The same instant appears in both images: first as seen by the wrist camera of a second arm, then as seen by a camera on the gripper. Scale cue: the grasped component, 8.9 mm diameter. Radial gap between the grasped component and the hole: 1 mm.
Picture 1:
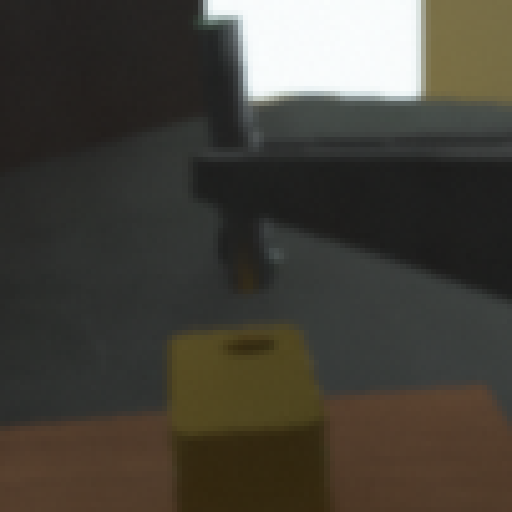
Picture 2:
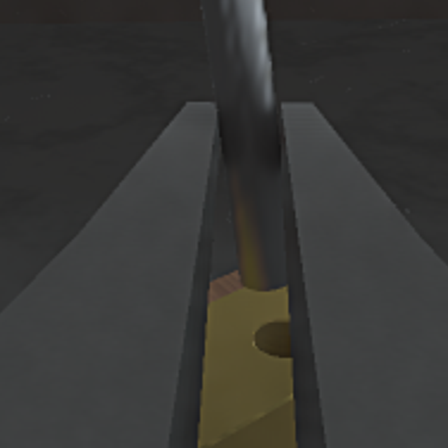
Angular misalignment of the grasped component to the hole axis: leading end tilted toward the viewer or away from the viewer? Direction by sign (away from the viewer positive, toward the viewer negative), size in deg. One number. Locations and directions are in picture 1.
6

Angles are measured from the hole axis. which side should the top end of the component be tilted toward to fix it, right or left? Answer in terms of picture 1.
right

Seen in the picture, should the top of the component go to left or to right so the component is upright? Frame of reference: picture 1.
right

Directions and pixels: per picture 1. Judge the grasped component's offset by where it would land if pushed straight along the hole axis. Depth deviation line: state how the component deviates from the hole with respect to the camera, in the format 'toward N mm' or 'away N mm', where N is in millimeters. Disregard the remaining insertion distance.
toward 5.4 mm

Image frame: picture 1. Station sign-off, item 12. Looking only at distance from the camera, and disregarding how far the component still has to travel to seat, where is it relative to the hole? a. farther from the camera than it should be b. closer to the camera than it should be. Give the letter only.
b
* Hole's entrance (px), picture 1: (248, 345)
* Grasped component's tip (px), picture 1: (251, 285)
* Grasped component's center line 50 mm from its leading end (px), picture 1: (221, 40)
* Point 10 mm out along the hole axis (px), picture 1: (245, 299)
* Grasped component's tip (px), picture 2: (267, 276)
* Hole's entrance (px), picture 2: (286, 337)
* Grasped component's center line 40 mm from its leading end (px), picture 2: (236, 34)
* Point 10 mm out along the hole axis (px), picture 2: (287, 285)
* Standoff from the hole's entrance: 0.0143 m
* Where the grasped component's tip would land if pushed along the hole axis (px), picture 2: (266, 352)
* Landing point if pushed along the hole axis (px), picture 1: (254, 353)

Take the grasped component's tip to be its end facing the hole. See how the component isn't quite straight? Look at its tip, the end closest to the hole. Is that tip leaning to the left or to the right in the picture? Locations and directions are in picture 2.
Right
